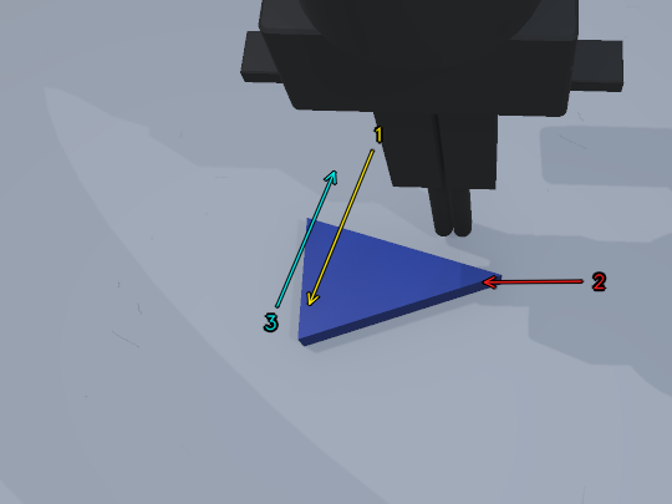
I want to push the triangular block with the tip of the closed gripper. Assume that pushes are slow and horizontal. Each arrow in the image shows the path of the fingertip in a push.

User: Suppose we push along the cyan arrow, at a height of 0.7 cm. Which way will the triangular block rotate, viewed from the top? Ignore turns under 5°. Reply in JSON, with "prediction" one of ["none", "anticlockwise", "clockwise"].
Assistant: {"prediction": "clockwise"}
